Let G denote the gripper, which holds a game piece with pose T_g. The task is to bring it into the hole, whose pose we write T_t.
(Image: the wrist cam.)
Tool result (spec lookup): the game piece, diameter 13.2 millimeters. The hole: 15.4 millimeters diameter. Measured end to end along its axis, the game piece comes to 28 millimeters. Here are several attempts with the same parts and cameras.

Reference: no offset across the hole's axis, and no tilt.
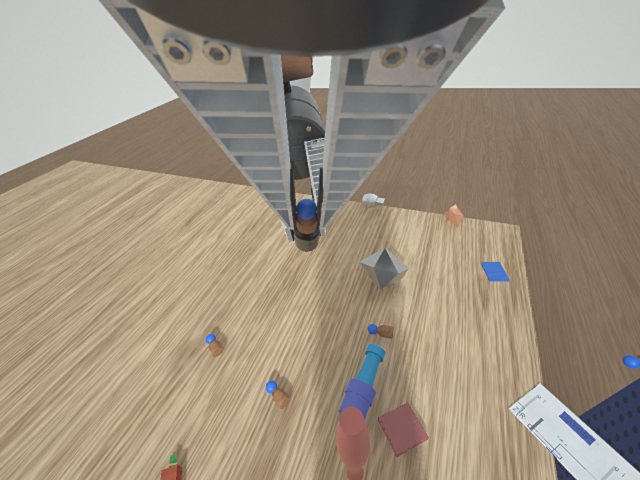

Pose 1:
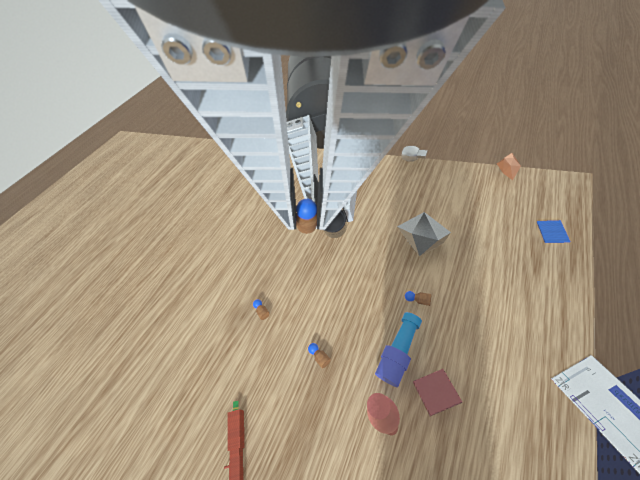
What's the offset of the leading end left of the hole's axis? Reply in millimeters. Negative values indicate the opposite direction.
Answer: 16.1
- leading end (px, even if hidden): [306, 224]
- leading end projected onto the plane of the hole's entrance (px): [307, 225]

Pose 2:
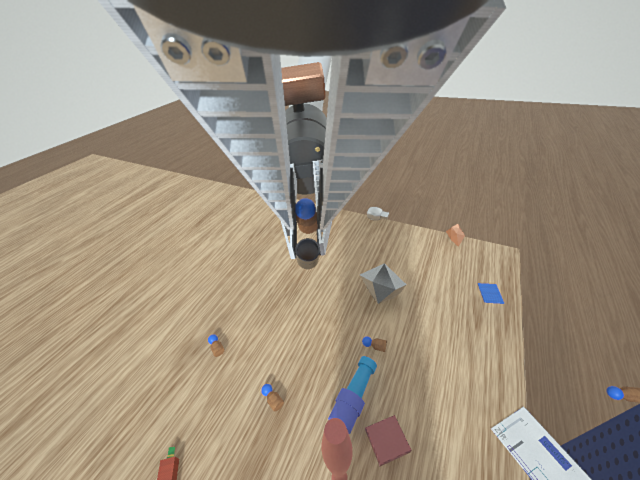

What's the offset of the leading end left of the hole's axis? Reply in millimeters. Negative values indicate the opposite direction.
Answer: -0.2
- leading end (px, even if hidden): [308, 224]
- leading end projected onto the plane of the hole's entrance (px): [308, 239]

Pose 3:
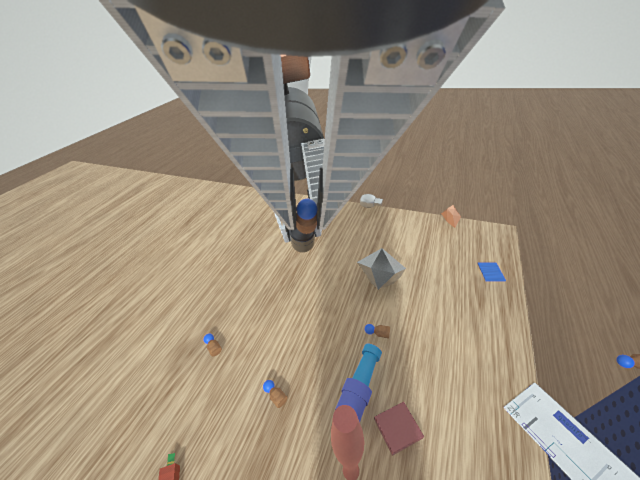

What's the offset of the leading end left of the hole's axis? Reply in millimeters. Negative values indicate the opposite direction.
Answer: -2.8
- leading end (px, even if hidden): [306, 224]
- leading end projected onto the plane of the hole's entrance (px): [306, 229]

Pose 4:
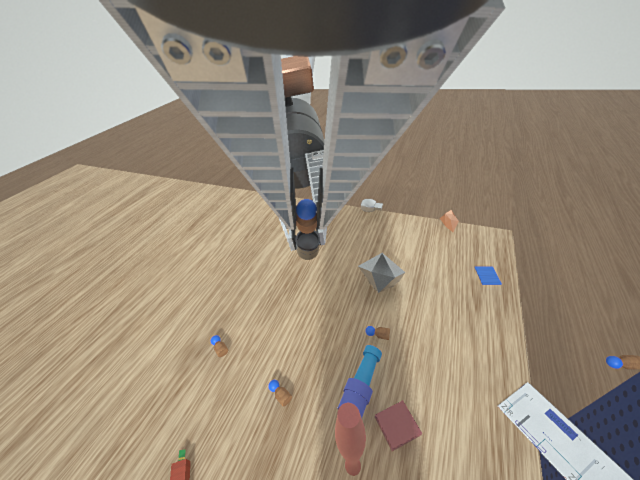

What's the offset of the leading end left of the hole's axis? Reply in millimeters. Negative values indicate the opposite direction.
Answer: 0.7
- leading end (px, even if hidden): [306, 224]
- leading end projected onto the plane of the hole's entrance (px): [306, 237]

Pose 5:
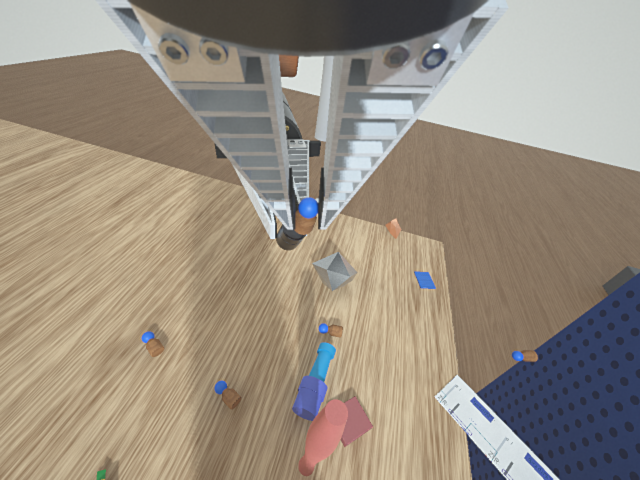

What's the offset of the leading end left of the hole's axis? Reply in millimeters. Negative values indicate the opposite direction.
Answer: -2.4
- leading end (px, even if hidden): [303, 225]
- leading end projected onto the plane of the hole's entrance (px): [298, 231]

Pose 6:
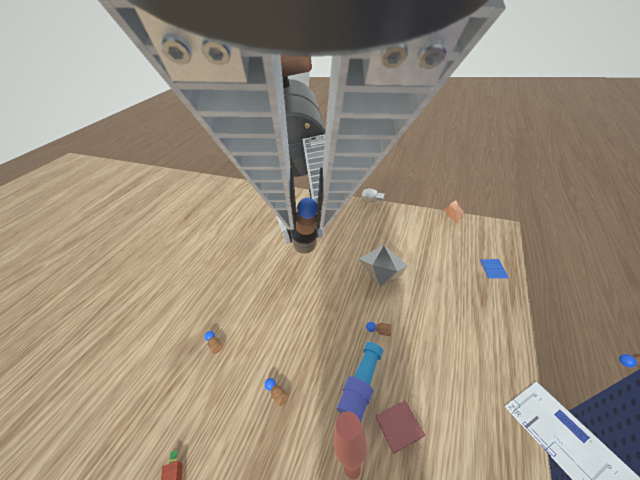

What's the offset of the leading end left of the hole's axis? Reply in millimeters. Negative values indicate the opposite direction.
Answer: -0.9
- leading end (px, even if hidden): [305, 225]
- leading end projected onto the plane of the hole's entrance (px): [305, 228]

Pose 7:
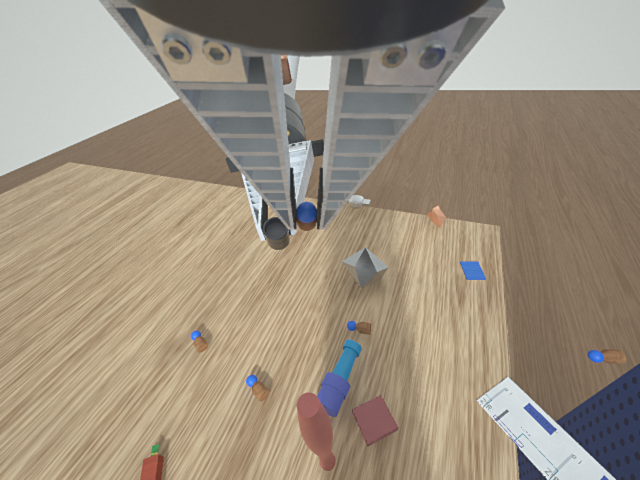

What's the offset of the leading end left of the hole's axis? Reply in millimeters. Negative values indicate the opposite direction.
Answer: -21.4
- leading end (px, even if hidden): [306, 221]
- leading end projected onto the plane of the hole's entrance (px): [306, 232]
